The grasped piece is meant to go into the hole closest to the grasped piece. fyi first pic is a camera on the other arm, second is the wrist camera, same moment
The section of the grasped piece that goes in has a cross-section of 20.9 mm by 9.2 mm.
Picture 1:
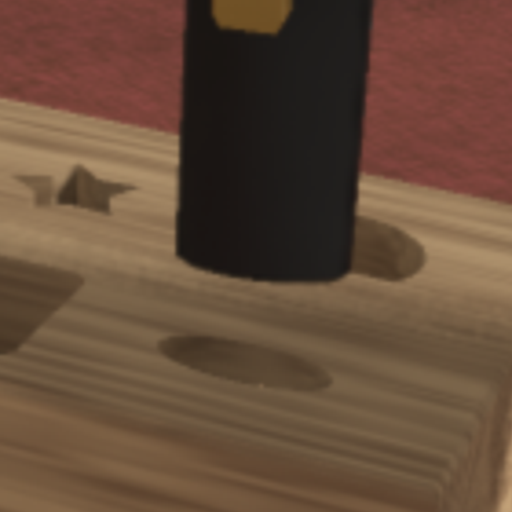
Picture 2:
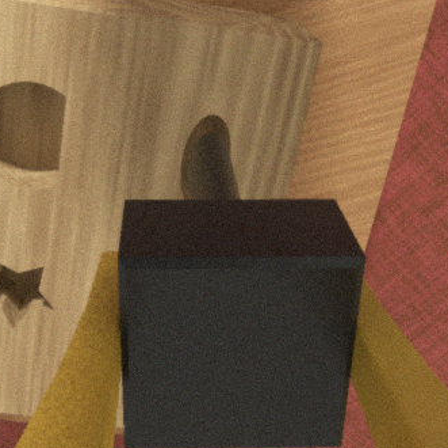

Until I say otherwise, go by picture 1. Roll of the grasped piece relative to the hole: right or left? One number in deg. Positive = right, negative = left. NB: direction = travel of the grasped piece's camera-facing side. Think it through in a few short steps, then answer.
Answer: Across its tip, its midline runs from (185, 260) to (339, 277)
Matched to the hole, that would run from (188, 255) to (337, 282)
So it's rolled about 9° right
Final answer: 9

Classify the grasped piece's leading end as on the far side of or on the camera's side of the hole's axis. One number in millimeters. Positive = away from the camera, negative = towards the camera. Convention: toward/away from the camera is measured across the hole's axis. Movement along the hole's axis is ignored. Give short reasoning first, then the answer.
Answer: Picture 1: tip at (262, 268), hole at (244, 362)
Picture 2: tip at (209, 180), hole at (205, 163)
Let g be the gap along the axis, d the offset away from picture 1's camera, and s the offset to the right in picture 1
s ≈ 0.8 mm
In picture 1 it looks 11.1 mm out along the axis: 0.89 g + 0.45 d = 11.1
In picture 2 it looks 0.4 mm across the axis (right is positive): -1.0 d + 0.03 s = 0.4
Solving: g = 12.7 mm, d = -0.4 mm
Final answer: -0.4
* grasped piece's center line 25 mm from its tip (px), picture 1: (274, 65)
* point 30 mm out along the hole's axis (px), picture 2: (213, 218)
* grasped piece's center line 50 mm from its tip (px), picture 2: (231, 321)
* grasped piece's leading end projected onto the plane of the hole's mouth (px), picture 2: (206, 159)
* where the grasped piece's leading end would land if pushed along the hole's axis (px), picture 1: (251, 364)

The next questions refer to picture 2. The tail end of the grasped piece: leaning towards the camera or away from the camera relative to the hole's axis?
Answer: away

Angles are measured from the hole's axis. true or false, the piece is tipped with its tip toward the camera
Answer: true
